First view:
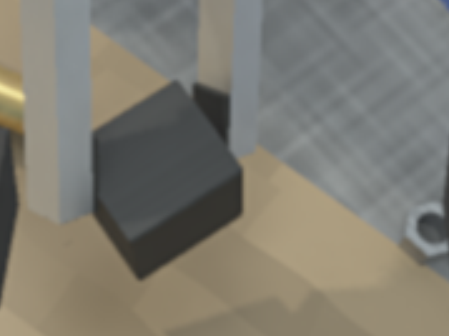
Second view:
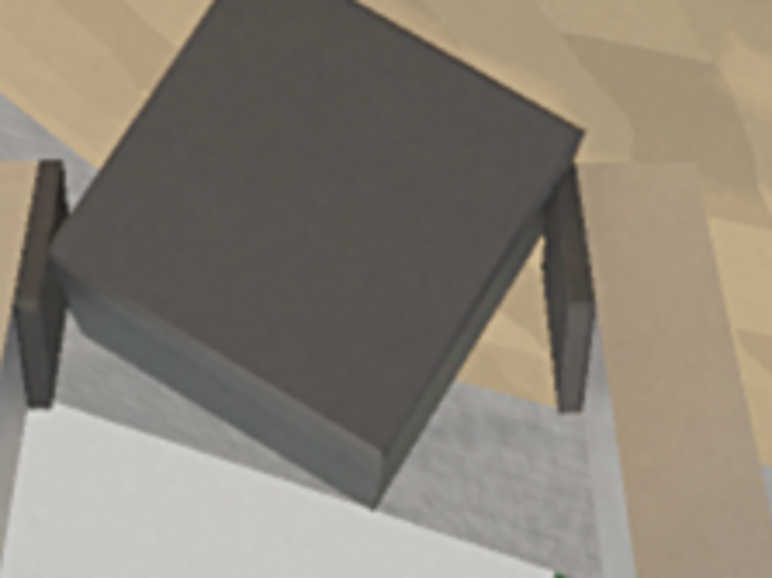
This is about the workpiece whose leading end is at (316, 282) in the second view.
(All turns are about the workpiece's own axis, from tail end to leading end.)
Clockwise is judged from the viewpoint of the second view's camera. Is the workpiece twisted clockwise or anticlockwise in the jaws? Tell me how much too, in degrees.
Clockwise, 31.2 degrees
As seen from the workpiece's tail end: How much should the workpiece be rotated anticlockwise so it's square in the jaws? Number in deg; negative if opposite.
+31.2
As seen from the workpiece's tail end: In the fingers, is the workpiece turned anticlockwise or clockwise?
Clockwise
